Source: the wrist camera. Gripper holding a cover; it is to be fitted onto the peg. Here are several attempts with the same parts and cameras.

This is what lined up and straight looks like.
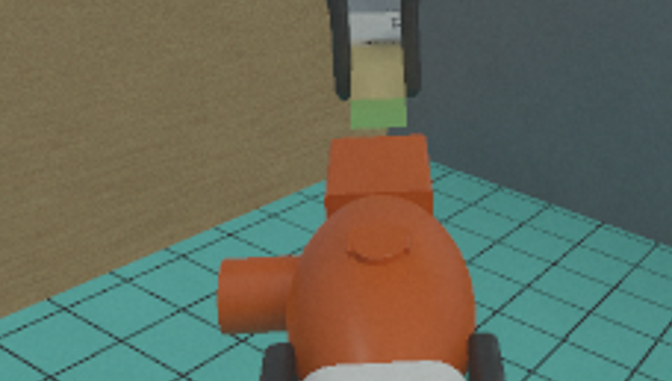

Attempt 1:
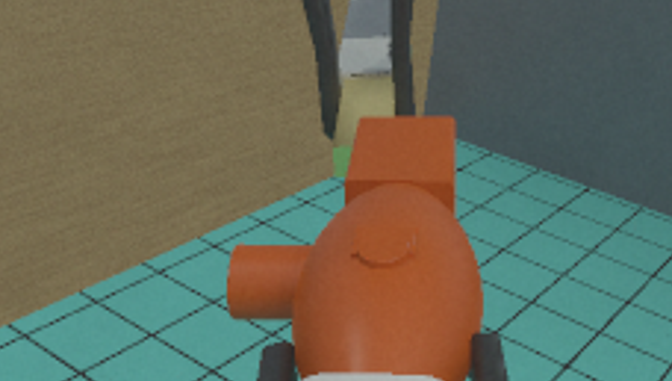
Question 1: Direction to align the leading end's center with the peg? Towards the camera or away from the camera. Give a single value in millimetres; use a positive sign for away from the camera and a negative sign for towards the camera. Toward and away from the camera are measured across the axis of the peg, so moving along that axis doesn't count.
+7.8

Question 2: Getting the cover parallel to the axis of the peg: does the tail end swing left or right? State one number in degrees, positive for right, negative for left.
+2.9

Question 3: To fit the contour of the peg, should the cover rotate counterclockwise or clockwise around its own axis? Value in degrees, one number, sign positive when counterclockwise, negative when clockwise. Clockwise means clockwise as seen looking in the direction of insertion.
+1.6

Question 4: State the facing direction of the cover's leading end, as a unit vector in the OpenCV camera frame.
[0.05, -0.36, 0.93]

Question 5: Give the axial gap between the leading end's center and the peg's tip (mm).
8.6 mm

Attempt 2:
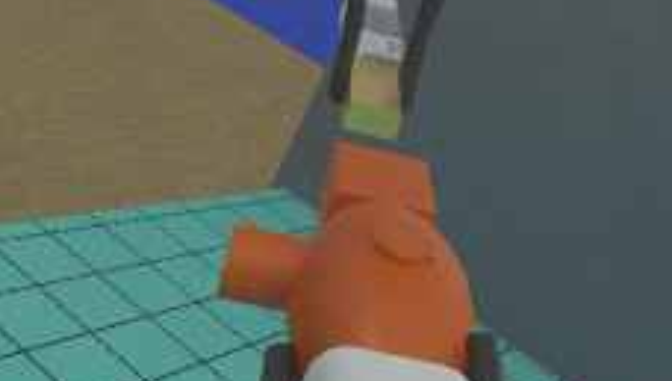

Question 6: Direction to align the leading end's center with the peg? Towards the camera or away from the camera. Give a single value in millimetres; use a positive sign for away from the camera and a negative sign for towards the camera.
+0.1

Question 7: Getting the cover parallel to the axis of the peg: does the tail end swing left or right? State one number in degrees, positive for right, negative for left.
-0.3

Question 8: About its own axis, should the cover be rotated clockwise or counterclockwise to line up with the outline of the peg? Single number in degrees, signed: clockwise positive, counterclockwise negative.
0.0

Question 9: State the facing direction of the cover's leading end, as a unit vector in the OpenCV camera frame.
[-0.07, -0.23, 0.97]

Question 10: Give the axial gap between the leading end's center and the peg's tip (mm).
28.9 mm

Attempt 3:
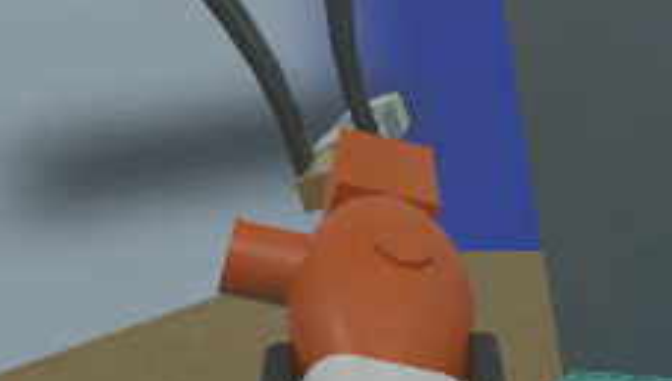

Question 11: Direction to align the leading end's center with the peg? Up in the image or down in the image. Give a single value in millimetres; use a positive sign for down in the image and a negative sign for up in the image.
+7.1

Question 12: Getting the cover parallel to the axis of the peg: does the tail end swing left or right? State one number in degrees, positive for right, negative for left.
-6.1

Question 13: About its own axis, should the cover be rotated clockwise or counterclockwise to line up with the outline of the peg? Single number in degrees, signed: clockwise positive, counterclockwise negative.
-34.9

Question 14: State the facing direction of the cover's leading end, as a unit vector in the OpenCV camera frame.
[-0.05, -0.29, 0.96]

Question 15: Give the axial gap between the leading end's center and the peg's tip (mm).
14.3 mm

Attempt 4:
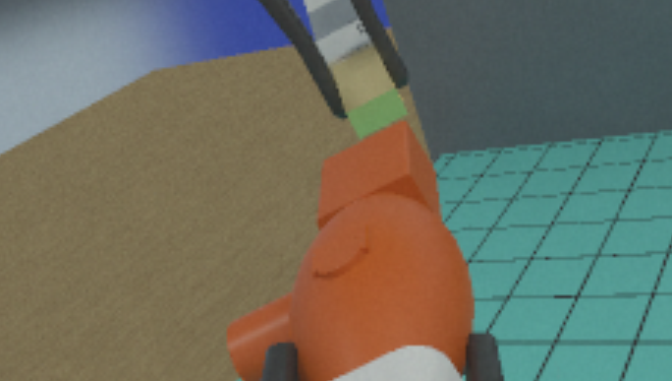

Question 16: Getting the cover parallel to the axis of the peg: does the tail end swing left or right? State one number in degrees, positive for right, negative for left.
+8.2

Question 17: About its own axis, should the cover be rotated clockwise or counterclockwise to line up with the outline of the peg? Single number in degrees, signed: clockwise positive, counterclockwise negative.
+2.5

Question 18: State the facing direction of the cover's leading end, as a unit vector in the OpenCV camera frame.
[-0.05, -0.29, 0.96]

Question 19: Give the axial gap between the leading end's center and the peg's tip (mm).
24.7 mm

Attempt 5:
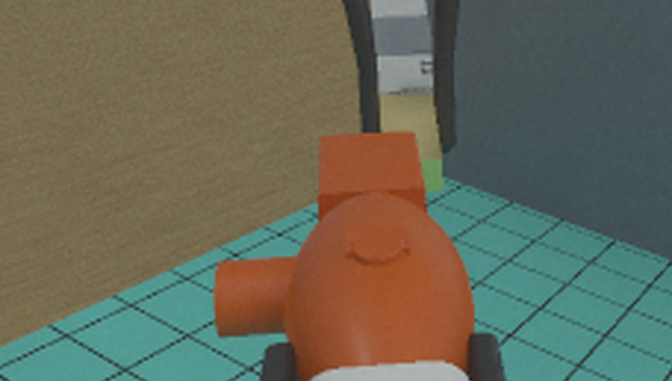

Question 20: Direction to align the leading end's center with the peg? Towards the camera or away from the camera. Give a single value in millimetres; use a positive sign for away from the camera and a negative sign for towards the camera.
+5.4

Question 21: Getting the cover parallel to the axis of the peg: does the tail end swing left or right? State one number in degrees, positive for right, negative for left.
-2.1

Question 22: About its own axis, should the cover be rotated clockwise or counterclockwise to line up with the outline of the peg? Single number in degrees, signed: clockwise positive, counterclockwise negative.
0.0

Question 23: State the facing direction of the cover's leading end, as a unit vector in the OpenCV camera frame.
[-0.09, -0.30, 0.95]

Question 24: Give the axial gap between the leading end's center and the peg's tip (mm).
5.1 mm

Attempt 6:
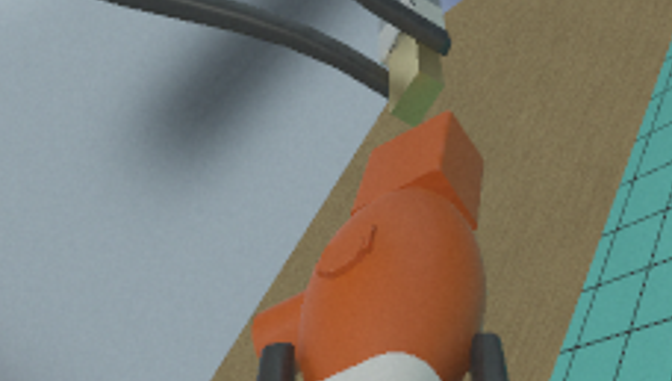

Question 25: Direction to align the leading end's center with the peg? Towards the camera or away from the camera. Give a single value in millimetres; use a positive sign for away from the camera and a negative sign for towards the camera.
+1.2

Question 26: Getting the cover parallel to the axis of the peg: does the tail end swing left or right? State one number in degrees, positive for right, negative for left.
+9.0

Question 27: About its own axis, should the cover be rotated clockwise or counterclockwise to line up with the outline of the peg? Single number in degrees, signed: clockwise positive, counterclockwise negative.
-25.1

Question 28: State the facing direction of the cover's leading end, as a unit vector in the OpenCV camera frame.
[0.11, -0.33, 0.94]

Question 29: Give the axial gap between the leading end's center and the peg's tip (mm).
27.8 mm

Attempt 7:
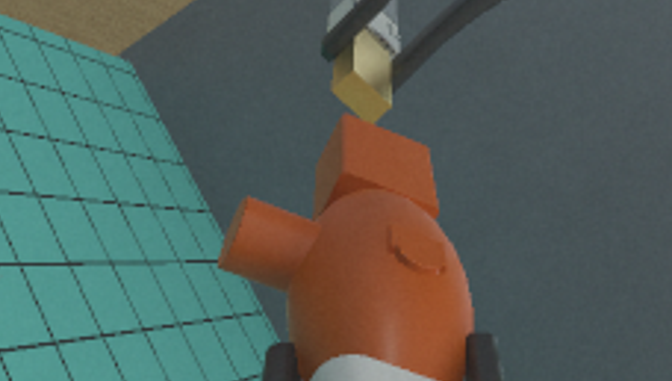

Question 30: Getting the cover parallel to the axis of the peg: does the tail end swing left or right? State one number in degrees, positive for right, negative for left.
-1.4

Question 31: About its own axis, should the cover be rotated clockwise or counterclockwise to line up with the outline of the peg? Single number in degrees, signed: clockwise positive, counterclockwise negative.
+19.6

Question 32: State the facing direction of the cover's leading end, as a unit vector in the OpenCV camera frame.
[-0.07, -0.32, 0.94]

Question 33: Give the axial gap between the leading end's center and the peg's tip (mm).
25.7 mm
